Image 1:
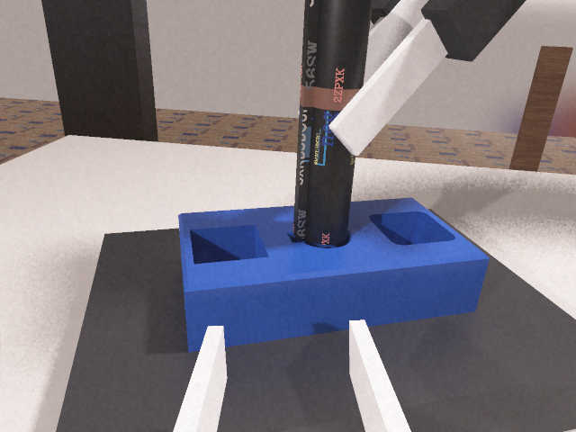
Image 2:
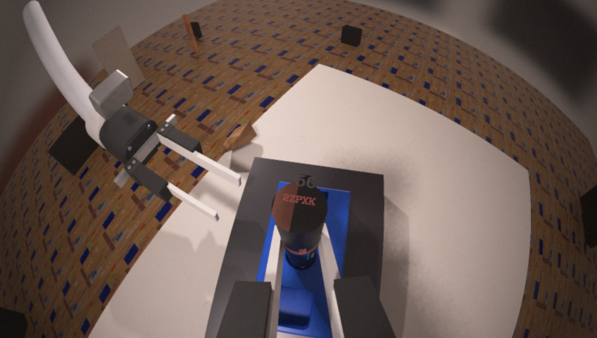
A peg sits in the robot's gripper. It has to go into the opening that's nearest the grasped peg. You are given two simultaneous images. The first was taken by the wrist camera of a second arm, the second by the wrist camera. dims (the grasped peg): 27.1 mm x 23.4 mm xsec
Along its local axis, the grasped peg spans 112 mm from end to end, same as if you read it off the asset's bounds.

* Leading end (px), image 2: (301, 254)
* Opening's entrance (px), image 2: (300, 254)
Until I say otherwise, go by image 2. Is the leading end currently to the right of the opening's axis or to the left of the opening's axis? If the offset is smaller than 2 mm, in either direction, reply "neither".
neither
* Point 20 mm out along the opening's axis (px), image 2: (300, 250)
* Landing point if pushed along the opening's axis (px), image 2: (301, 254)
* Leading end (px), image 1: (323, 233)
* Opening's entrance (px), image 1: (323, 234)
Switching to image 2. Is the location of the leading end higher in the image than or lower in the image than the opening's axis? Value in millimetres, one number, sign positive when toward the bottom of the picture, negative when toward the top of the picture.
+0.4
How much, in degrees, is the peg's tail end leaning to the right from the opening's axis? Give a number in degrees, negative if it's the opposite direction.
0
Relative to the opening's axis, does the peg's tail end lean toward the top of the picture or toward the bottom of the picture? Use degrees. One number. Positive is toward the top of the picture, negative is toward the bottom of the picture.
0
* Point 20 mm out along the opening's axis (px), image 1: (326, 198)
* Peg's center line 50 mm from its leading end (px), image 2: (300, 241)
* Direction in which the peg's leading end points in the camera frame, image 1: [-0.04, 0.91, 0.42]
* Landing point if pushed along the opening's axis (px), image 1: (323, 233)
